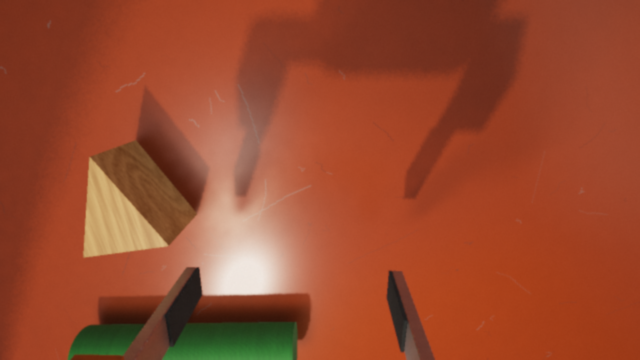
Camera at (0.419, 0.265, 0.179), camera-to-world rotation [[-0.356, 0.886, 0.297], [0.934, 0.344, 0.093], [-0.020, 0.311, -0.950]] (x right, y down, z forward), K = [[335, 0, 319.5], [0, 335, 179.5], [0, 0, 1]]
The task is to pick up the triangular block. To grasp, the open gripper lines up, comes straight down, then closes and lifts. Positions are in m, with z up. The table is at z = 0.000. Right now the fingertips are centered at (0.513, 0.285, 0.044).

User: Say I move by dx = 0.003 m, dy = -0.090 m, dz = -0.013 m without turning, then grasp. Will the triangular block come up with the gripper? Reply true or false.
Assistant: true
